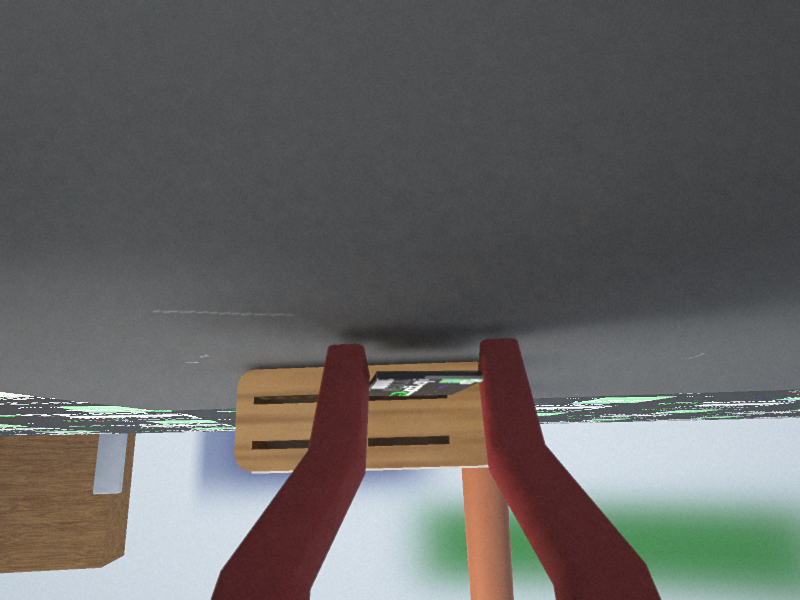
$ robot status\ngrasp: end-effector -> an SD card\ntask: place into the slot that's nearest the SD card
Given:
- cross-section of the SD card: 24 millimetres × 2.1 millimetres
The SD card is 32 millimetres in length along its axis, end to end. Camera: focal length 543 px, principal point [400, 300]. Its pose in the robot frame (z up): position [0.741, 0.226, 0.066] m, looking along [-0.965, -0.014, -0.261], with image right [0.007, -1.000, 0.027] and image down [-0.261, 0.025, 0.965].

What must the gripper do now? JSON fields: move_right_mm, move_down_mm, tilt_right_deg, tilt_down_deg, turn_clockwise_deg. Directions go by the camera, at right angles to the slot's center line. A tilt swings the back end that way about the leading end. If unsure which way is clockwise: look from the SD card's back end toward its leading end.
{"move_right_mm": -1.2, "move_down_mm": -0.4, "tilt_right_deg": -11, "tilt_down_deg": 1, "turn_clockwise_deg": 0}
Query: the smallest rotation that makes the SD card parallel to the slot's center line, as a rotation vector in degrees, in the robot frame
[0, -1, 11]
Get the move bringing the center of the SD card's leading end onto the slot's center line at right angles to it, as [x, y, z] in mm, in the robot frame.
[-0.1, 1.2, -0.5]
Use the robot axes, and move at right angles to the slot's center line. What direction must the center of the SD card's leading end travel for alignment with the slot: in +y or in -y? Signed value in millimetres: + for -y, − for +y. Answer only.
-1
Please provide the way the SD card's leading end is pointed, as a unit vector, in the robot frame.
[-0.99, 0.13, 0.01]
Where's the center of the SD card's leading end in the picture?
[408, 391]
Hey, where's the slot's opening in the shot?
[407, 395]
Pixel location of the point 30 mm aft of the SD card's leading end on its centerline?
[429, 376]
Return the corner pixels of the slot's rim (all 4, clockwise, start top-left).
[367, 392], [447, 390], [447, 398], [367, 401]
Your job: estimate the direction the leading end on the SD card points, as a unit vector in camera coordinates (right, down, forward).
[-0.14, 0.27, 0.95]
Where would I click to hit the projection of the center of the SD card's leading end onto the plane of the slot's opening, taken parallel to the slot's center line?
[411, 396]
